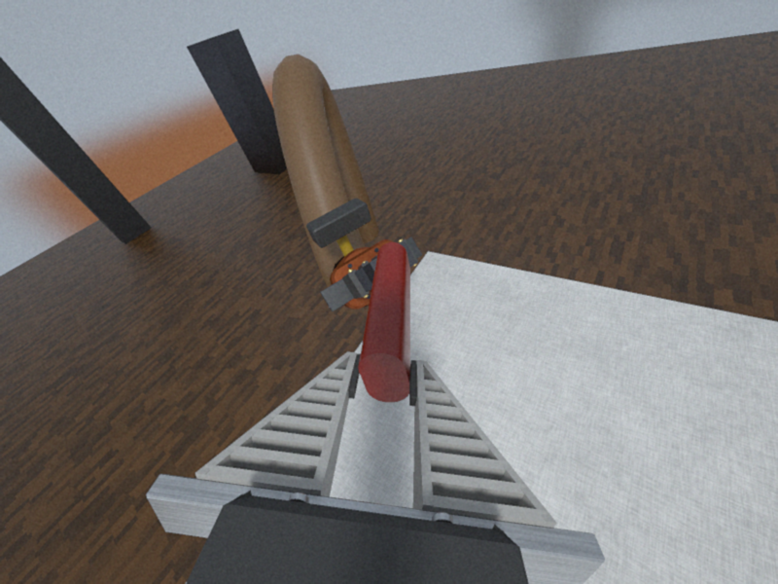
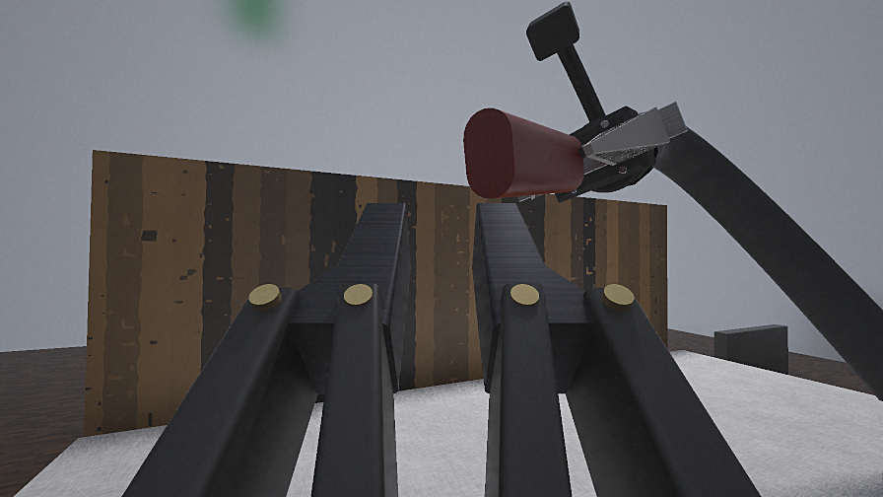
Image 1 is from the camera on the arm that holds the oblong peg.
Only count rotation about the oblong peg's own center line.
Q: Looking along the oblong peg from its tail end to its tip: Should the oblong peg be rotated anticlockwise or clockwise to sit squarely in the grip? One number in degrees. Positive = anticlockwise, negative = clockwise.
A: -16
